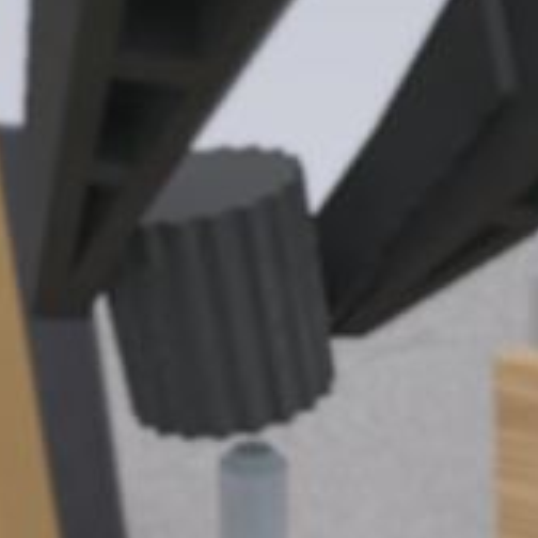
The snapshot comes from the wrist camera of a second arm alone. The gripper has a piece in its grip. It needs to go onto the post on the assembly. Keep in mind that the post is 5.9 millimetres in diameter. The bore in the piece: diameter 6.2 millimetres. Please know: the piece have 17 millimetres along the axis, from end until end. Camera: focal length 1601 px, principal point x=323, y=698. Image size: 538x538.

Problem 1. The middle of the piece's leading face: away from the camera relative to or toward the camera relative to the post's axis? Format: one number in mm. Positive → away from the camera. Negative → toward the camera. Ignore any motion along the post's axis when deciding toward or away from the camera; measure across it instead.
-0.4

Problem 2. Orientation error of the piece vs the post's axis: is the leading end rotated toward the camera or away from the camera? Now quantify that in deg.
Away, 3 degrees

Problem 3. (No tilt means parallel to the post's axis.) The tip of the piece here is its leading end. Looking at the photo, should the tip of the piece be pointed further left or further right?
It should be pointed further left.

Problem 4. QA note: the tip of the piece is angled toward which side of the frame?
Right

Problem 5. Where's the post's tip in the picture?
x=252, y=448

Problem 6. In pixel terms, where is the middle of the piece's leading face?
x=233, y=393

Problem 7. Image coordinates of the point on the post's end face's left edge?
x=232, y=448

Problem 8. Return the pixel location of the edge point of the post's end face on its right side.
x=273, y=448

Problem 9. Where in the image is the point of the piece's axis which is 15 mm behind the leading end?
x=198, y=211

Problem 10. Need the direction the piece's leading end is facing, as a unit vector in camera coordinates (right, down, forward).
[0.15, 0.80, 0.58]

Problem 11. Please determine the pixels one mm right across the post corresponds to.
12.1

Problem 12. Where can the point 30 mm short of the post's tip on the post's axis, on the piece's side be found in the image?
x=250, y=64

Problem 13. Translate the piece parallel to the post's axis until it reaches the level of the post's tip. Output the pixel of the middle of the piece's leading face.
x=234, y=450

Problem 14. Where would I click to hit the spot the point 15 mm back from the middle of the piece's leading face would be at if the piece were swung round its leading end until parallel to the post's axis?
x=231, y=205

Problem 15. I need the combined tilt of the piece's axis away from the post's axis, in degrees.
10 degrees
